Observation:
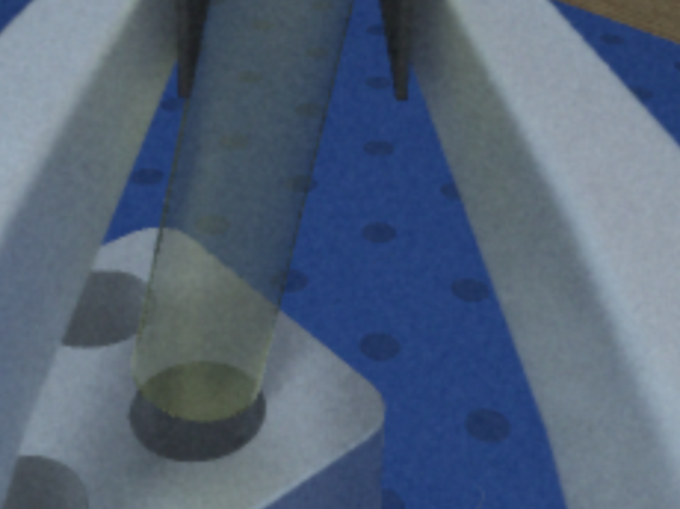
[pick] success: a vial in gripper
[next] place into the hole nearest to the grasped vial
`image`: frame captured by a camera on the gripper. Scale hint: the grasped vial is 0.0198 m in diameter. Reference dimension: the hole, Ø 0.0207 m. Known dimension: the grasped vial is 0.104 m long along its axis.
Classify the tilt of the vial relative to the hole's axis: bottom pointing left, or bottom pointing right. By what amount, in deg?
11.2° left
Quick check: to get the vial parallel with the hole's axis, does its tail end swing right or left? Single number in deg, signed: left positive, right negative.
11.2
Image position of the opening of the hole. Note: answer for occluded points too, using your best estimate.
(198, 408)
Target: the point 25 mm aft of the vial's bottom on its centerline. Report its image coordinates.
(227, 233)
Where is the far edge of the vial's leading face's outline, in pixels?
(195, 336)
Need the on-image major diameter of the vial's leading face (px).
118
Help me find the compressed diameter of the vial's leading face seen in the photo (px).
83
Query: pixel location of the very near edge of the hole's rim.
(198, 462)
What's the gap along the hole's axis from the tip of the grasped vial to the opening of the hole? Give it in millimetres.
5.7 mm
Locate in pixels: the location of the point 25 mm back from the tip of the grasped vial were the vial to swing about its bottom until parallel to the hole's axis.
(193, 231)
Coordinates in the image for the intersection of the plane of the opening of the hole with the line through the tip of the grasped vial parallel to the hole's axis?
(195, 407)
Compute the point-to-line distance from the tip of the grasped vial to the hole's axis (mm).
0.4
